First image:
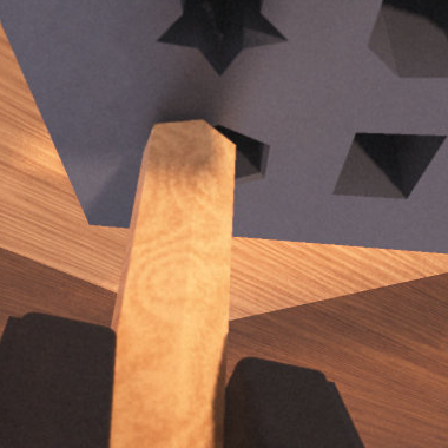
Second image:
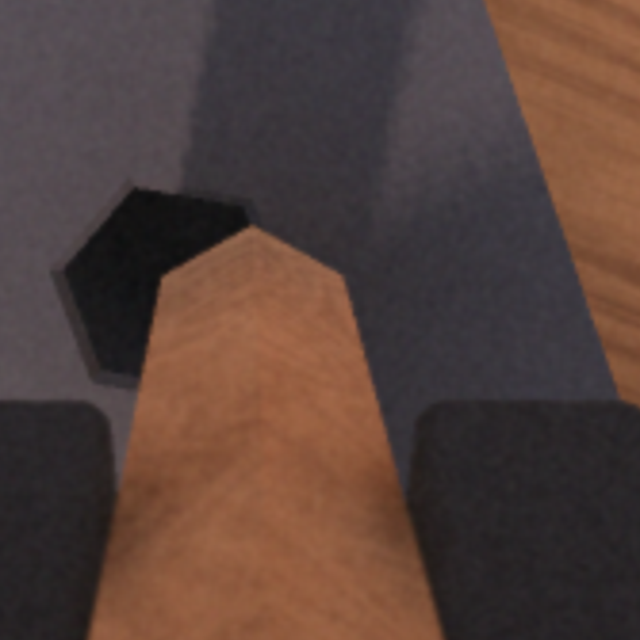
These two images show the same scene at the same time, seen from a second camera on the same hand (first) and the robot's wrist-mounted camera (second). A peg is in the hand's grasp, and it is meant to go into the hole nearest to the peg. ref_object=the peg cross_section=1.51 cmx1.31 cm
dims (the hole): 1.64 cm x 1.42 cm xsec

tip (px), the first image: (188, 144)
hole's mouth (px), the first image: (218, 160)
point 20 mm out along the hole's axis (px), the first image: (210, 273)
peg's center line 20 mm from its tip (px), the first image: (175, 258)
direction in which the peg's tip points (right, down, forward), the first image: [0.16, -0.80, 0.58]
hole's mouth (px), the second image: (171, 291)
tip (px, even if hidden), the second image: (252, 322)
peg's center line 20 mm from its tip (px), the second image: (255, 417)
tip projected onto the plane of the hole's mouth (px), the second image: (252, 322)
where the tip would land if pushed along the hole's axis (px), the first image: (188, 143)

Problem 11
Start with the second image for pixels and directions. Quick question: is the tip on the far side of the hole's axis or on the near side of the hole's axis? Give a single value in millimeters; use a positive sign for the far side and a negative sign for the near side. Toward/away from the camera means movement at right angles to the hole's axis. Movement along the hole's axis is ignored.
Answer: 1.9

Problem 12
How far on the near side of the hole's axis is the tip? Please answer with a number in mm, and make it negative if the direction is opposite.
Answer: -1.9

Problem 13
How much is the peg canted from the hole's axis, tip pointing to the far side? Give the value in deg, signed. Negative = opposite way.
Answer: 0

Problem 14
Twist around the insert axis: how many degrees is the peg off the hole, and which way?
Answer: 20°, clockwise

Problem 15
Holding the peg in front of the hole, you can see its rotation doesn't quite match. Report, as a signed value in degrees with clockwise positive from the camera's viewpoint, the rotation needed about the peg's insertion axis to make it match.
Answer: -20 degrees
